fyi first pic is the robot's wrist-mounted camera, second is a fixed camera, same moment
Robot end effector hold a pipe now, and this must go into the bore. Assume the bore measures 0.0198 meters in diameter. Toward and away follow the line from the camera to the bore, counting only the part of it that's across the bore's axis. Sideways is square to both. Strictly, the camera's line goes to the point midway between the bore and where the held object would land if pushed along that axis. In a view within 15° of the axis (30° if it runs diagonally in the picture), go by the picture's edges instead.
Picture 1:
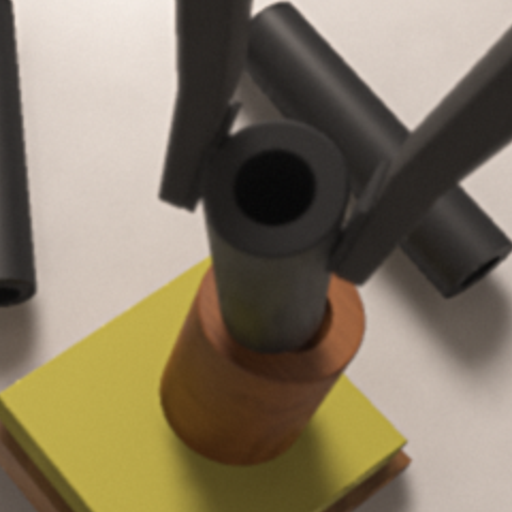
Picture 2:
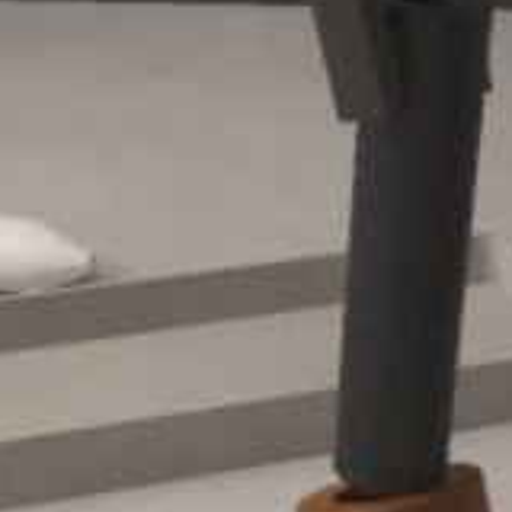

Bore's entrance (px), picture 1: (281, 309)
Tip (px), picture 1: (271, 304)
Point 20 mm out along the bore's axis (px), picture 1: (311, 255)
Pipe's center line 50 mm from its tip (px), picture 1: (272, 243)
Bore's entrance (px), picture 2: (389, 487)
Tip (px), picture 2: (390, 468)
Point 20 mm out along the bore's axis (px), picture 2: (364, 374)
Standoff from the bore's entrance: 3.9 mm
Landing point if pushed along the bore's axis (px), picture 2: (395, 490)
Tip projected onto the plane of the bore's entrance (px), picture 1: (265, 314)

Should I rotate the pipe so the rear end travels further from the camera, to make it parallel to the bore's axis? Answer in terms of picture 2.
Yes

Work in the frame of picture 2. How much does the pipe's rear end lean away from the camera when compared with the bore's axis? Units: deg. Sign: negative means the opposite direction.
-18

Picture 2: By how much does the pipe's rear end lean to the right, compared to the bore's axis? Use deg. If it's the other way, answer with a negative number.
15

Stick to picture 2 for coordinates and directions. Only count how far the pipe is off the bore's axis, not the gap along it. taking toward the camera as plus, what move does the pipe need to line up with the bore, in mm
-3.4 mm

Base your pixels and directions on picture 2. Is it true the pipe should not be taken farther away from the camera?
No

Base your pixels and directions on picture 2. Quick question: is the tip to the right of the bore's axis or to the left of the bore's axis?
Right

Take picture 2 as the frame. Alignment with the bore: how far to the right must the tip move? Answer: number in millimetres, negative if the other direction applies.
-0.9
